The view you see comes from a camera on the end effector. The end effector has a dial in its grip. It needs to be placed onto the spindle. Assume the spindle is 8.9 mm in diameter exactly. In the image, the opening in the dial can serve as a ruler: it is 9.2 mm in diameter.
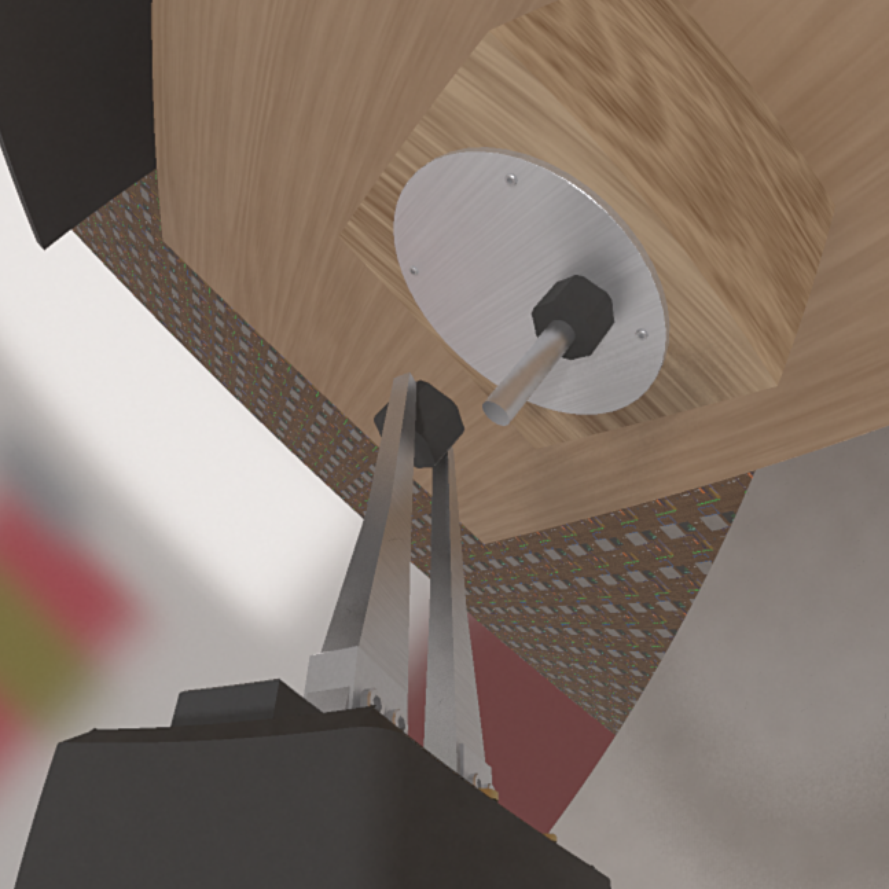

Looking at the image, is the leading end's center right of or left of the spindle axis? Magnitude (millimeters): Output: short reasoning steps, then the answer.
Leading end at (434,408), spindle at (495,413)
Gap along the axis ≈ 1.4 mm
Pushed straight on, it lands at (437,405)
Its miss has a component of 49.8 px left
Scale that way ≈ 3.53 px/mm
Offset = 49.8 / 3.53 = 14.1 mm
Final answer: 14.1 mm left
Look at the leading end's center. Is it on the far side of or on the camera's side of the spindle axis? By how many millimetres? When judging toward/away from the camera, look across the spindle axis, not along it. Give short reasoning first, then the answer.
Leading end at (434,408), spindle at (495,413)
Gap along the axis ≈ 1.4 mm
Pushed straight on, it lands at (437,405)
Its miss has a component of 31.8 px away from the camera
Scale that way ≈ 1.67 px/mm
Offset = 31.8 / 1.67 = 19.0 mm
Final answer: 19.0 mm to the far side
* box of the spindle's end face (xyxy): [482, 401, 509, 425]
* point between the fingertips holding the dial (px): (425,411)
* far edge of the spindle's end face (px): (490,419)
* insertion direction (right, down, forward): [0.61, -0.67, 0.41]
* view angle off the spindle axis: 60°
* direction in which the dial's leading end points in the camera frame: [0.61, -0.66, 0.44]
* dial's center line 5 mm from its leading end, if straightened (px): (424,419)
